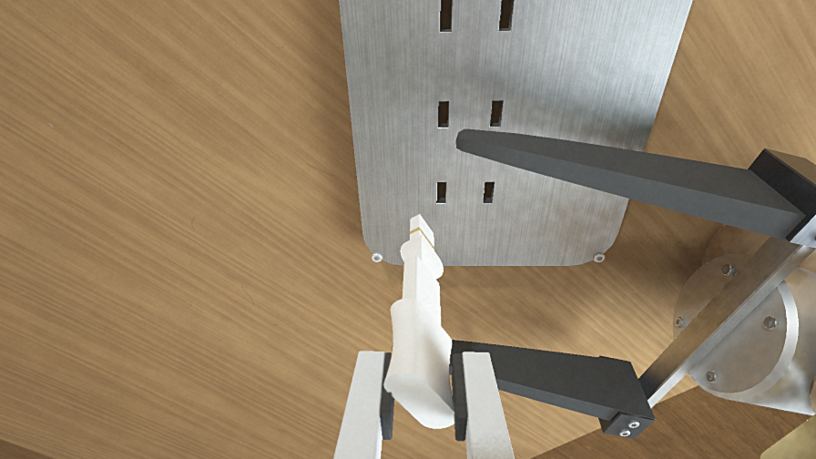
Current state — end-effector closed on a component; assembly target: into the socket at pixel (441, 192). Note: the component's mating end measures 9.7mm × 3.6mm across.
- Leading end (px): (422, 225)
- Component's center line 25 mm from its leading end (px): (422, 272)
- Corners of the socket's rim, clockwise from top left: (436, 182), (446, 182), (445, 203), (436, 203)
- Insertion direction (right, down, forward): [0.03, -0.57, 0.82]
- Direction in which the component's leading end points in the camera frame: [0.03, -0.57, 0.82]
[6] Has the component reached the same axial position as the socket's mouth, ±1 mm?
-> No
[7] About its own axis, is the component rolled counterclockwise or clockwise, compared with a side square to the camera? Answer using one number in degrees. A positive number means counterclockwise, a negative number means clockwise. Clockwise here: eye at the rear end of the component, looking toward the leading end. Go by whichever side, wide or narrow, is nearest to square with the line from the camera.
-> +31
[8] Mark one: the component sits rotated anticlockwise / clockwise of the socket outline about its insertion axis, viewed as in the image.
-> anticlockwise
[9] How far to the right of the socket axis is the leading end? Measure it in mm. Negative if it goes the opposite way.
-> -7.7
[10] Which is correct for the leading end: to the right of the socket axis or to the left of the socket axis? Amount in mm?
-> 7.7 mm left
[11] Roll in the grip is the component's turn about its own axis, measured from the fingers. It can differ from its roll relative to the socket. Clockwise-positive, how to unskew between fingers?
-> +31°
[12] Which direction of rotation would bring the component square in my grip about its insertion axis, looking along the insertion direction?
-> Clockwise
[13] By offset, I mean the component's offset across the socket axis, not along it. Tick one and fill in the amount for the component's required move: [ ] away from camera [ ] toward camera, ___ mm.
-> Away from camera, 4.5 mm
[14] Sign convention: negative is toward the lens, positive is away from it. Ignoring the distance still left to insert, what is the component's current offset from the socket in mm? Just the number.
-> -4.5
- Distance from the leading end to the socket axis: 8.9 mm
